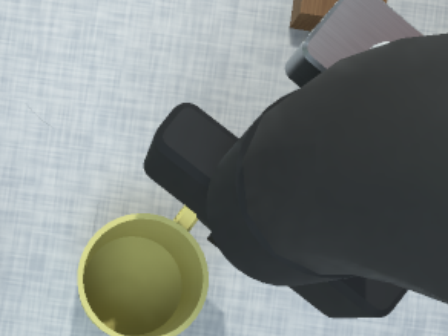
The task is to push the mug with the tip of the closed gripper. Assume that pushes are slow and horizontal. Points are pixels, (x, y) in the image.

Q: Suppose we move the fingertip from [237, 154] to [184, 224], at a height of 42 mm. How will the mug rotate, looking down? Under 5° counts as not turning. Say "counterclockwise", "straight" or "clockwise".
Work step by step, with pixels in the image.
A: In the image, it goes mostly down.
The center of mass is at [141, 276].
The push's line passes through the center of mass.
Pushing down, through the center of mass, slides it with almost no turn.
Answer: straight
